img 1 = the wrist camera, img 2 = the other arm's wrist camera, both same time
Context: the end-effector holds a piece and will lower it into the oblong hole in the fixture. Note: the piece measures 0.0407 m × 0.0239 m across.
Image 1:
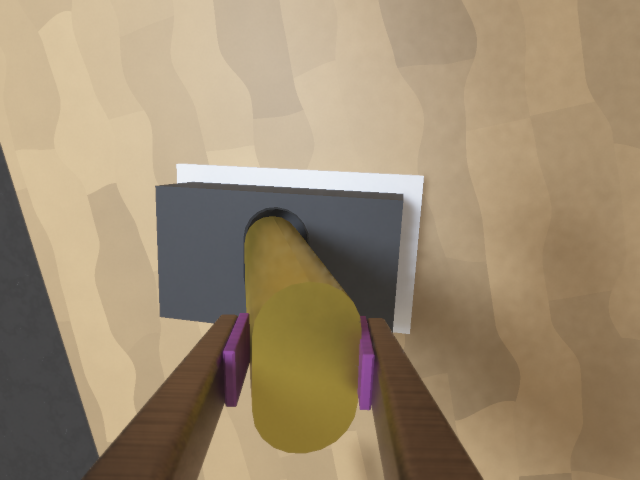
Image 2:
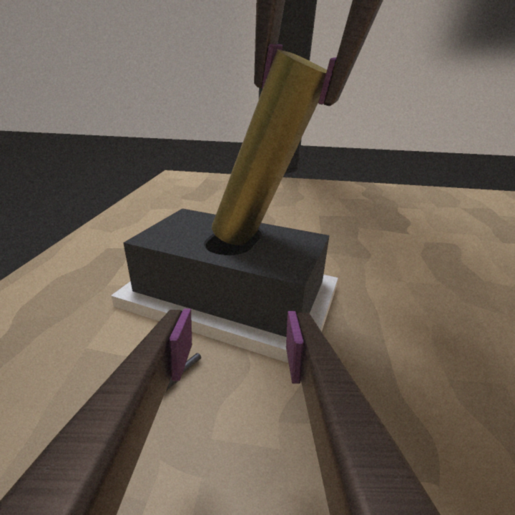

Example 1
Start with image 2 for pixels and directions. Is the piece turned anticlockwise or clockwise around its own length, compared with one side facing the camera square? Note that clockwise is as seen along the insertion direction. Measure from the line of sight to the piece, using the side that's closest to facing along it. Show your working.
Across its tip, its midline runs from [220, 217] to [252, 236]
Square to the camera, that would run from [218, 219] to [253, 234]
So it's rolled about 14° clockwise
=> Clockwise
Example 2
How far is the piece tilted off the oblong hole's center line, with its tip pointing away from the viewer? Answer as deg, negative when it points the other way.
+9
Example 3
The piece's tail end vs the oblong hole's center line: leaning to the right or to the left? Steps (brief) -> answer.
Tip at [236, 227]
50 mm back along its center line: [266, 155]
If it were straight, that would be at [235, 145]
The difference has a component of 30.3 px to the right
At about 1.8 px/mm, that's 30.3 / 1.8 = 16.8 mm
Its tail end leans asin(16.8 / 50) = 20° that way, so its tip points to the left
=> Right
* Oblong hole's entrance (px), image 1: [275, 259]
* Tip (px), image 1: [272, 262]
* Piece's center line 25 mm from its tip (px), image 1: [277, 277]
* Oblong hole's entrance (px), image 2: [234, 237]
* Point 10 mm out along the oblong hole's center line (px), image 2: [234, 223]
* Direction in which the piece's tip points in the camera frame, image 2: [-0.36, 0.75, 0.56]
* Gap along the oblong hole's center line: 7.4 mm
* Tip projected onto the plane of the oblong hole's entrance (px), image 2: [236, 237]
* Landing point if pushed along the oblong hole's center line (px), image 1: [277, 258]
